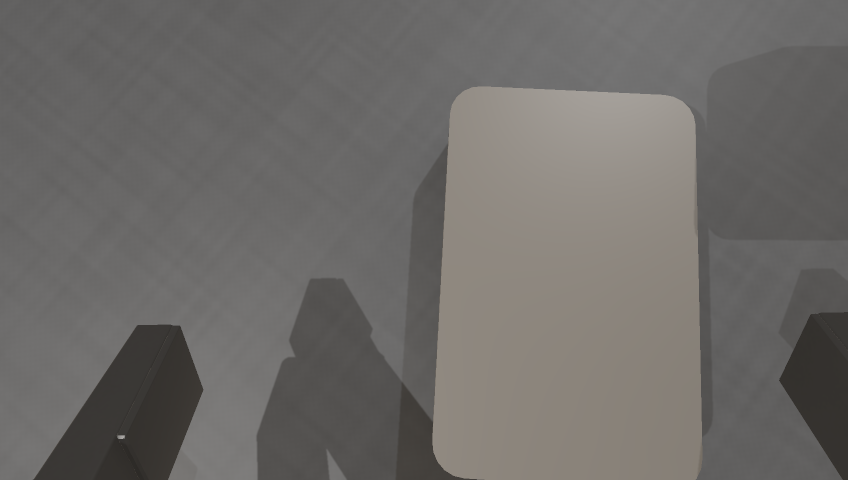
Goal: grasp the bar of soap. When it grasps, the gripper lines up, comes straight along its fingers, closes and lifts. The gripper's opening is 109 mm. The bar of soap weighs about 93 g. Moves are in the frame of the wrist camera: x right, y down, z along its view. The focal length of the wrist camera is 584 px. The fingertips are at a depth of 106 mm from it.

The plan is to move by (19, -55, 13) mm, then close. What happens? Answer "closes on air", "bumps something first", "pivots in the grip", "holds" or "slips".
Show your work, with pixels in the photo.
Open fingertips: (309, 80) and (843, 67)
Their height above the table: 38 mm
Way in: clear.
Between the pads: nothing. They close 10 mm to the side of it.
Answer: closes on air

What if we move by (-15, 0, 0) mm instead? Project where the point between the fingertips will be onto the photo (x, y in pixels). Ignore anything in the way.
(406, 353)

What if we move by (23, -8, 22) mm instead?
(584, 299)

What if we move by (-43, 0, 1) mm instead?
(257, 351)

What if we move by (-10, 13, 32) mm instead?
(433, 380)

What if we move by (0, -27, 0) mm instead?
(490, 203)
